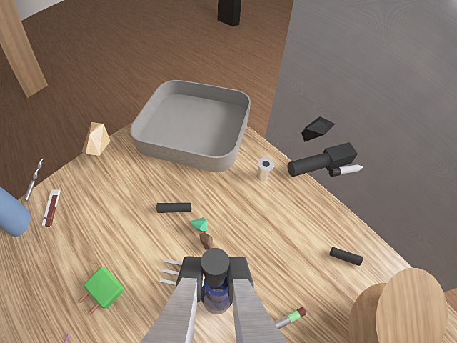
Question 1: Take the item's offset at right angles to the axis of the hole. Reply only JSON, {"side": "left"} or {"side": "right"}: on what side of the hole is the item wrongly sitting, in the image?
{"side": "left"}
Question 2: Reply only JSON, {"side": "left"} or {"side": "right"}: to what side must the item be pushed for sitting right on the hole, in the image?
{"side": "right"}
